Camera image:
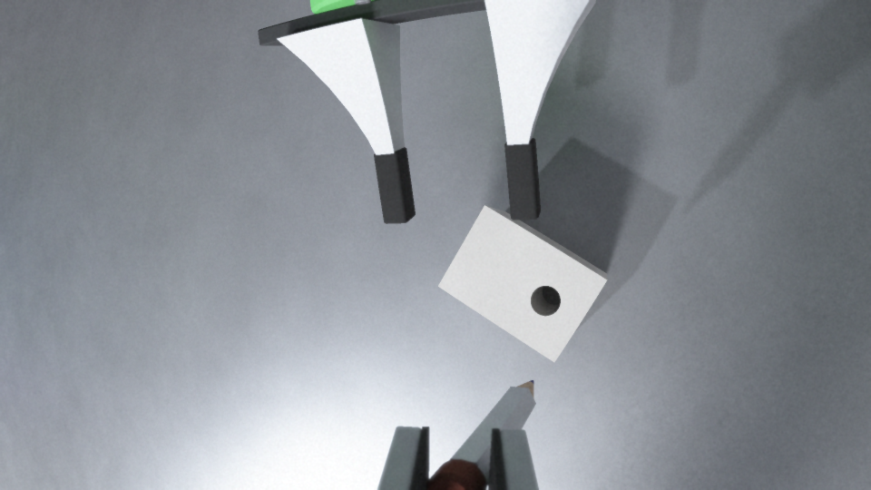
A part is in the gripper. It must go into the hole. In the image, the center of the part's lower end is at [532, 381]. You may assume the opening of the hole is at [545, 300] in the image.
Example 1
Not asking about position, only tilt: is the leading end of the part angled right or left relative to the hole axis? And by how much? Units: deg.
Right, 1°
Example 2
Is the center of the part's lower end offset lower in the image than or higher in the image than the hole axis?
Lower
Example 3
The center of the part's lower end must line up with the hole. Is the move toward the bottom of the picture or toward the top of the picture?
Up
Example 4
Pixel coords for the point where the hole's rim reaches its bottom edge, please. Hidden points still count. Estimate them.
[545, 316]
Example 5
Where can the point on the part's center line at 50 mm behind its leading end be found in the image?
[496, 434]
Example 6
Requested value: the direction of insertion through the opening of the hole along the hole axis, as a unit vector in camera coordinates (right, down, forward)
[0.33, -0.02, 0.94]
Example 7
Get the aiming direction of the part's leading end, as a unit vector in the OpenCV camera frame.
[0.36, -0.02, 0.93]
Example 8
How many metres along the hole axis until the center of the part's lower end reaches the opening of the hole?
Unclear when looking along the axis: probably 0.0280 to 0.0490 m. A look from the side would settle it.
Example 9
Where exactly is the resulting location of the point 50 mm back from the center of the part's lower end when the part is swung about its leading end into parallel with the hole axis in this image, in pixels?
[501, 434]
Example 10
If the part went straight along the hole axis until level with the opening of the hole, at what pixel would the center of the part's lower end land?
[544, 360]
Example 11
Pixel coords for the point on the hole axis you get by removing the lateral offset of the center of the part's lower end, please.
[534, 311]
